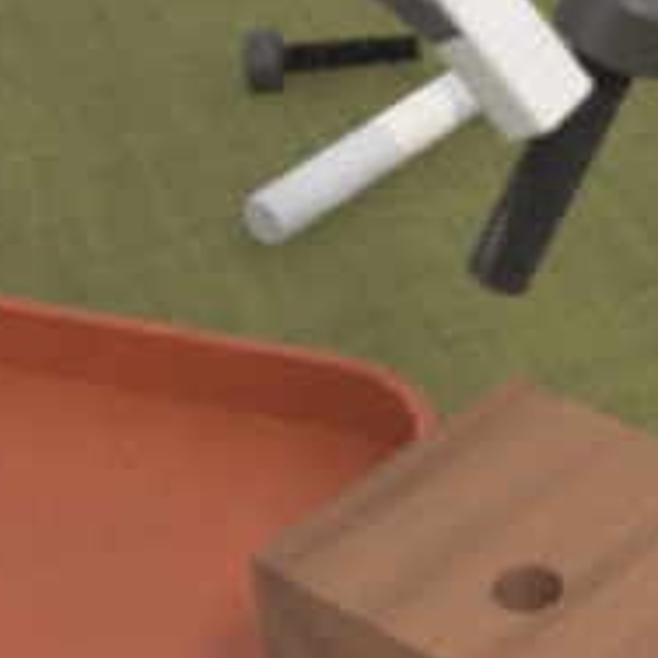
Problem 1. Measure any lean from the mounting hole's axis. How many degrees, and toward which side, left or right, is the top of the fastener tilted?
29 degrees, right
